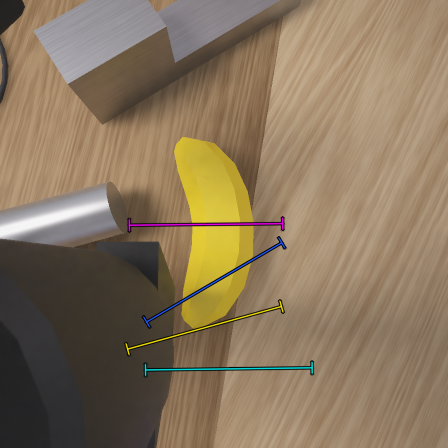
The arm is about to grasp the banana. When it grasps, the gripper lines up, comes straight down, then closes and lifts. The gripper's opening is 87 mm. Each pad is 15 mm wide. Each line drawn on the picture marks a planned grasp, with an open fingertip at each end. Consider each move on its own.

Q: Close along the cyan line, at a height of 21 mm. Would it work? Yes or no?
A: No

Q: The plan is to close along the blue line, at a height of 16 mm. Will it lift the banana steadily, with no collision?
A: No.
